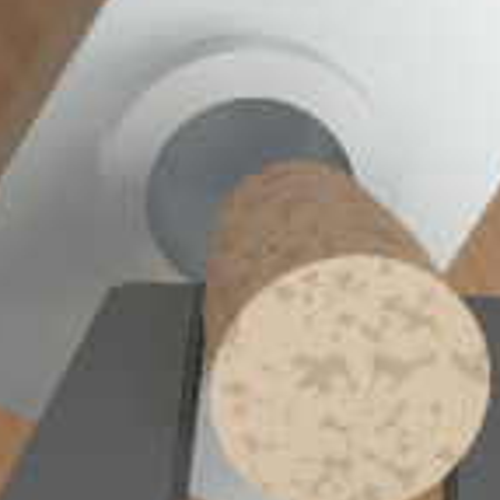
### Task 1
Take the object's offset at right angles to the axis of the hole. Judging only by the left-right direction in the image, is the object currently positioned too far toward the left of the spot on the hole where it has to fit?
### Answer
No
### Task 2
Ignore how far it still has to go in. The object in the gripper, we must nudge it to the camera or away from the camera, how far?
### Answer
To the camera, 4 mm.
